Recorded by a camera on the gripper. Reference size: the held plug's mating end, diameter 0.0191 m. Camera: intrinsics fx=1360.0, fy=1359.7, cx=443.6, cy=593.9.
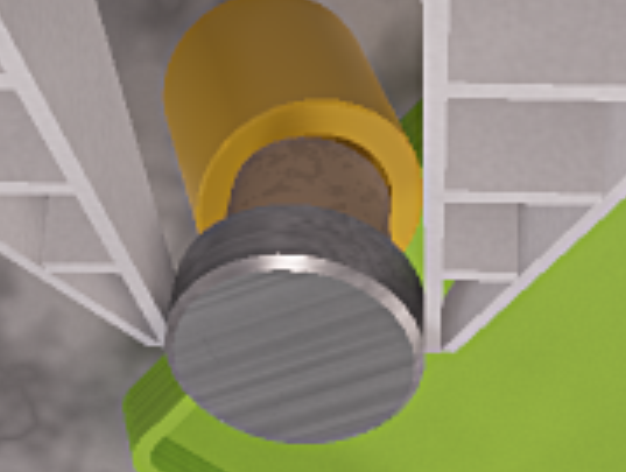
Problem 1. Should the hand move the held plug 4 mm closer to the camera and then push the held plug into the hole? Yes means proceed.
No. That move goes the wrong way. Swing the held plug's rear end 17 degrees right, pivoting on its leading end. Shift the held plug 4 mm farther from the camera. Then guide it straight in.

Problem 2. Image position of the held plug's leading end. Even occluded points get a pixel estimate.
(311, 205)

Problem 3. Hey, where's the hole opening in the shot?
(312, 210)

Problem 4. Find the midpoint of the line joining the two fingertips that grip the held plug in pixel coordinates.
(303, 325)

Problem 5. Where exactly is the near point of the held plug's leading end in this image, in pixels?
(284, 139)

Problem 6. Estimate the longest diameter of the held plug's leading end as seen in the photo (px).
160

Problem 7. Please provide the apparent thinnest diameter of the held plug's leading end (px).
128

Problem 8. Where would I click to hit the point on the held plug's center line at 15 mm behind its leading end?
(301, 294)

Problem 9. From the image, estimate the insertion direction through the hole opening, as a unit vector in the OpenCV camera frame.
[-0.27, -0.72, 0.64]

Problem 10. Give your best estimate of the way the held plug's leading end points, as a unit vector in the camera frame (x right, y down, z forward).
[0.01, -0.81, 0.59]

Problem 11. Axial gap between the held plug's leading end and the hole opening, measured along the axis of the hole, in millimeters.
4 mm

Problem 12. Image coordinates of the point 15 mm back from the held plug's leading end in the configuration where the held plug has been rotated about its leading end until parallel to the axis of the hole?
(340, 279)

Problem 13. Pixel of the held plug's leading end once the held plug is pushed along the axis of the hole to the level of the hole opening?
(303, 185)
